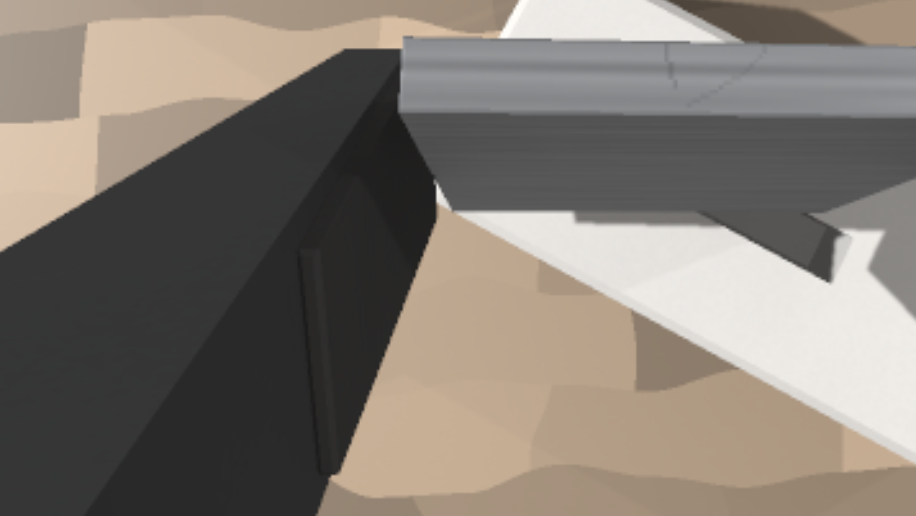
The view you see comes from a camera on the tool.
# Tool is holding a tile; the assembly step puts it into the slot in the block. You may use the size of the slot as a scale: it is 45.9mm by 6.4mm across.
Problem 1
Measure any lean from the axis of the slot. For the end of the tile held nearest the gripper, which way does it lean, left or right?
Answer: right

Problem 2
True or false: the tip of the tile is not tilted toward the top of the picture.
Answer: True

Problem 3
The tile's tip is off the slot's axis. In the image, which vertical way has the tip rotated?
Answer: Down

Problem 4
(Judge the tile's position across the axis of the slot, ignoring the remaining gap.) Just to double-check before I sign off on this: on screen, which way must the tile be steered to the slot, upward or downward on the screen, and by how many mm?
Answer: Upward, 2 mm

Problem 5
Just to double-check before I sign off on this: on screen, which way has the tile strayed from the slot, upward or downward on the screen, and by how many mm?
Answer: Downward, 2 mm

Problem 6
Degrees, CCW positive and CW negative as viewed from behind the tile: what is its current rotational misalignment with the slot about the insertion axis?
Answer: 28°

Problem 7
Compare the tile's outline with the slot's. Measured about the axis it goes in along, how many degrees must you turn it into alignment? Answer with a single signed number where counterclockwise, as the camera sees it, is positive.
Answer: -28 degrees

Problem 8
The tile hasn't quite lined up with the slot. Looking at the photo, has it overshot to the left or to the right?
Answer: It has overshot to the left.

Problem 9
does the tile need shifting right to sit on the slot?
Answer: yes
